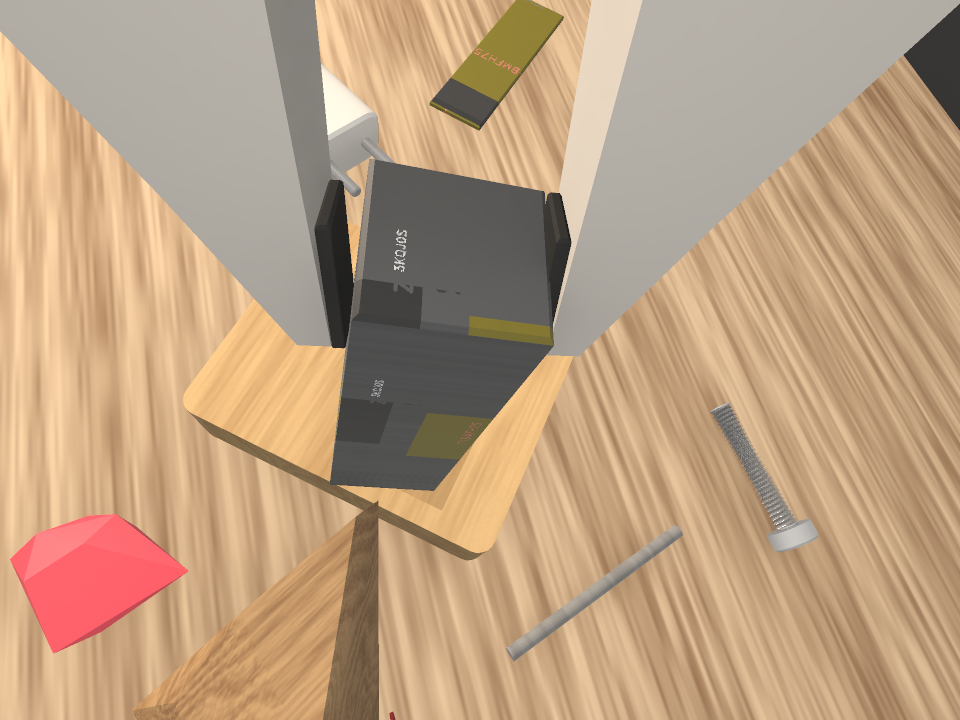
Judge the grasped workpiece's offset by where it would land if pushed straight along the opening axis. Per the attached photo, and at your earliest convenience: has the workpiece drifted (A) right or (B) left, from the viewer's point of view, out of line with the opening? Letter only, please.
B

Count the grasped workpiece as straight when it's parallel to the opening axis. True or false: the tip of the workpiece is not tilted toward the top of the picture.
True

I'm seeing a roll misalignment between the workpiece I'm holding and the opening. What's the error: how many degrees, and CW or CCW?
24° CCW

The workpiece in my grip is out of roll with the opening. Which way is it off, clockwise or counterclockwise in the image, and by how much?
Counterclockwise, by 24°.

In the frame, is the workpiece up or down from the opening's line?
It's down from the line in the frame.

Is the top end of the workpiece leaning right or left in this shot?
Right.

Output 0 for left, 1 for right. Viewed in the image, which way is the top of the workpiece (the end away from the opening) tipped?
1

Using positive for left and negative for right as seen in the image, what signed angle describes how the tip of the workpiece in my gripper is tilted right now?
7°
